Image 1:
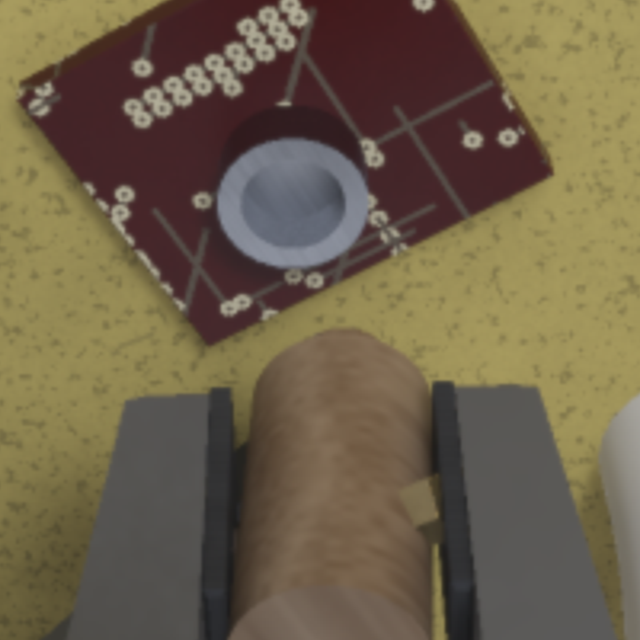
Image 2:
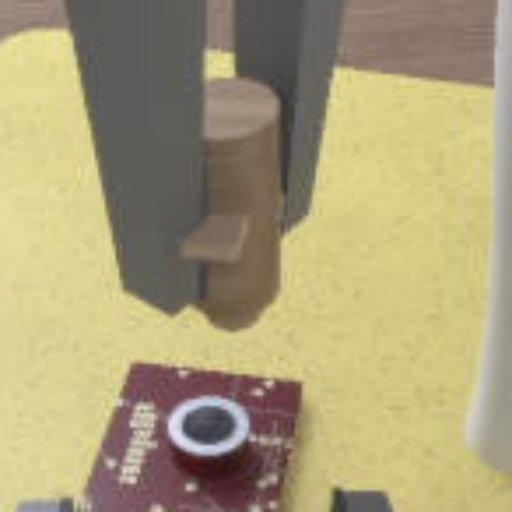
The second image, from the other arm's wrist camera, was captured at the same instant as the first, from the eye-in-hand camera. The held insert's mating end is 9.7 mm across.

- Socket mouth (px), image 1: (293, 204)
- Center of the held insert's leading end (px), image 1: (344, 368)
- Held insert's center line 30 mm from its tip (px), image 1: (332, 591)
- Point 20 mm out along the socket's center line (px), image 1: (293, 320)
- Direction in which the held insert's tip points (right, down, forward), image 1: [0.03, -0.61, 0.80]
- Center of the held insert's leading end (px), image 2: (233, 313)
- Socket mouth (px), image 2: (208, 424)
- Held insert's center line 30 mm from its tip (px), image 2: (225, 156)
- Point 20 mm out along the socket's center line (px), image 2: (205, 340)
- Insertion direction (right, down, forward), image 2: [0.02, 0.67, 0.75]
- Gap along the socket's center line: 24.4 mm
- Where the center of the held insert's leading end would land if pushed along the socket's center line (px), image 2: (234, 417)
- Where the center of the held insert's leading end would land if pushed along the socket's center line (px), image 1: (338, 224)
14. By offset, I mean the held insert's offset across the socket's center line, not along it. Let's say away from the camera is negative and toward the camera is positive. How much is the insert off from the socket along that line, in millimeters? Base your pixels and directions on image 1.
-2.4 mm
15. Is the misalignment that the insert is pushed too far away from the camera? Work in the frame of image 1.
Yes
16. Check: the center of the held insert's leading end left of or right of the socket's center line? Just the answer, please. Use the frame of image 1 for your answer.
Right
